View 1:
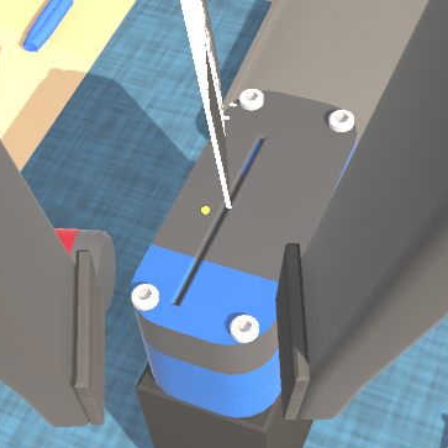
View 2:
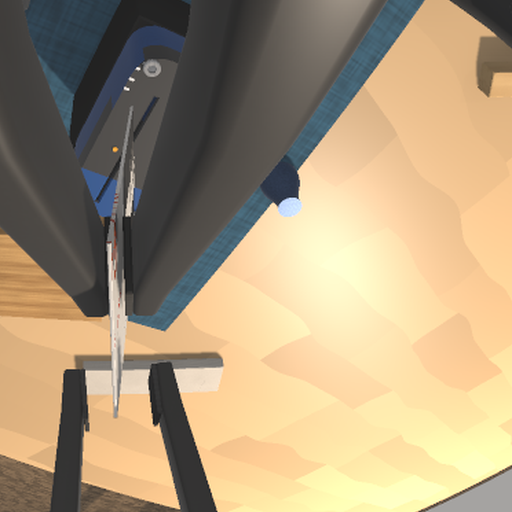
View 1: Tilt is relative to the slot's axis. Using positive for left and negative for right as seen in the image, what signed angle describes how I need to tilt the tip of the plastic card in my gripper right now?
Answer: 5°
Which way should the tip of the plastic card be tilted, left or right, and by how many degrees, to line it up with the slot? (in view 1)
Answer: Left, 5 degrees
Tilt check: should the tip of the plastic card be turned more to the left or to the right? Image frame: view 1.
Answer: left
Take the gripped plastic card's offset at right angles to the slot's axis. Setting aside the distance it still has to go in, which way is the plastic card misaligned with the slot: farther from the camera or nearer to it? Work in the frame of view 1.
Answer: Farther
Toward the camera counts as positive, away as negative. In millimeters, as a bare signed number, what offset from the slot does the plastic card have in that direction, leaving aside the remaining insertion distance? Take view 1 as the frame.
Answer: -4.9
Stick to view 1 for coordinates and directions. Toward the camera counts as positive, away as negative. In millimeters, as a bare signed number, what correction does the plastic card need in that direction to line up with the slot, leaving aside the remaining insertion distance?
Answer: 4.9
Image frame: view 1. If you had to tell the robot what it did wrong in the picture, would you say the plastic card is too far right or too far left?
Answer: I'd say it's too far right.
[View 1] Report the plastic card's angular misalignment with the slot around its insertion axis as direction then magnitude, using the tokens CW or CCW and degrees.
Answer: CCW 27
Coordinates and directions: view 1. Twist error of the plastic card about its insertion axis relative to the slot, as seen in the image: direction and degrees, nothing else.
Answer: counterclockwise 27°
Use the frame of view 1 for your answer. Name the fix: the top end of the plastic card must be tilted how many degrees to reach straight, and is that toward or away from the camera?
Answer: 10 degrees toward the camera
